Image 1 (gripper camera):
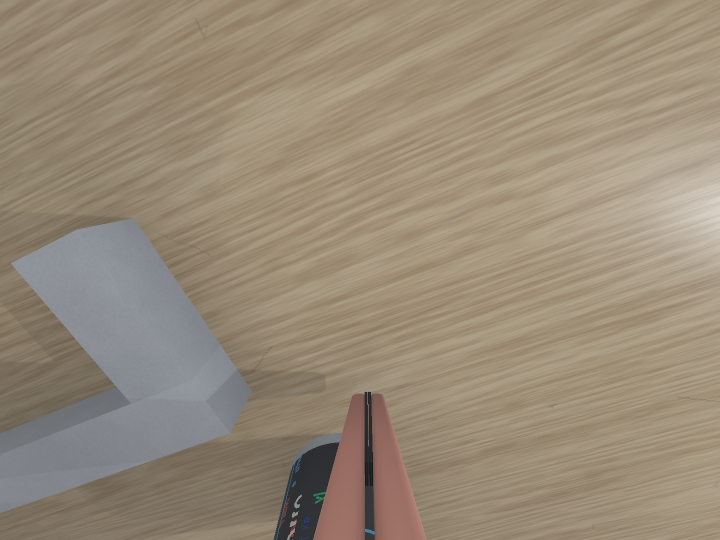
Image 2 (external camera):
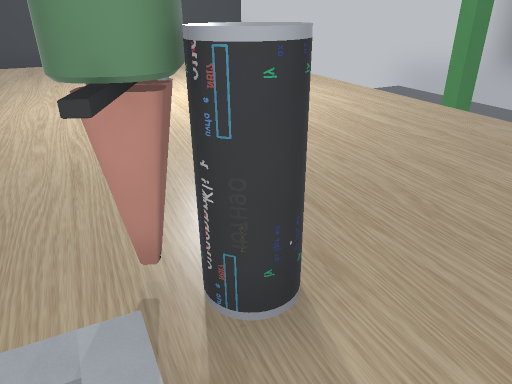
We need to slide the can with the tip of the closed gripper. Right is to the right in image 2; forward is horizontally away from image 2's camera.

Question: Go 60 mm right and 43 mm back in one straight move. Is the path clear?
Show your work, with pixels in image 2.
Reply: Path of the gripper's tip: [151, 259] to [258, 312]
Height above the table: 13 mm to 13 mm
After 4 mm, the body of the gripper hits the can at [186, 67].
Answer: No.
